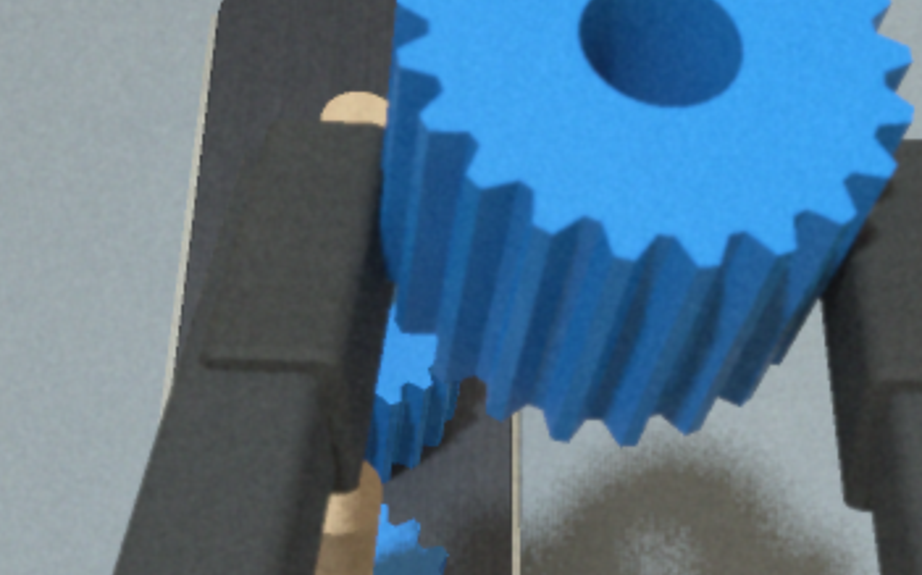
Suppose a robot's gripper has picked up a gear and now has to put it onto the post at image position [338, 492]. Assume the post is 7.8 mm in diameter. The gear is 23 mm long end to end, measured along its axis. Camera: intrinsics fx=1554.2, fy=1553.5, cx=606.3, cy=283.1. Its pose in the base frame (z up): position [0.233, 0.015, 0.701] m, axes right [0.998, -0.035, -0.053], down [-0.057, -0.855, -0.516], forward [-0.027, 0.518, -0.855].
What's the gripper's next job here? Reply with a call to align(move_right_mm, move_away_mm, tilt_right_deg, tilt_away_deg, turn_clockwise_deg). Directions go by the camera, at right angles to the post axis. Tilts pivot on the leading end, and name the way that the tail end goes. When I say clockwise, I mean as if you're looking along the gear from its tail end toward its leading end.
align(-16.0, -4.6, 0, 0, 0)

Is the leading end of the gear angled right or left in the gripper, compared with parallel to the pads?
left

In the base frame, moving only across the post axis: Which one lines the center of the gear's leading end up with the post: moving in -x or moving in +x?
-x

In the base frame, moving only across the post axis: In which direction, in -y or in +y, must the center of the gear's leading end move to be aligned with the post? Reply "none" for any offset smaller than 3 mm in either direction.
none

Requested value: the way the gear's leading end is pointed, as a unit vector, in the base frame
[-0.23, 0.01, -0.97]
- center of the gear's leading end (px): [594, 248]
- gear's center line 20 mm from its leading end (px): [651, 69]
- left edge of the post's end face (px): [294, 485]
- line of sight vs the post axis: 24°
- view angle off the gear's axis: 34°
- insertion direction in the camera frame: [-0.17, 0.52, 0.84]
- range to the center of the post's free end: 14.0 cm
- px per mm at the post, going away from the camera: 10.5
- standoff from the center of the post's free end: 38.9 mm
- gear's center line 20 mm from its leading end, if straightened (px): [650, 67]
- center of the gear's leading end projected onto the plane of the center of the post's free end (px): [524, 477]
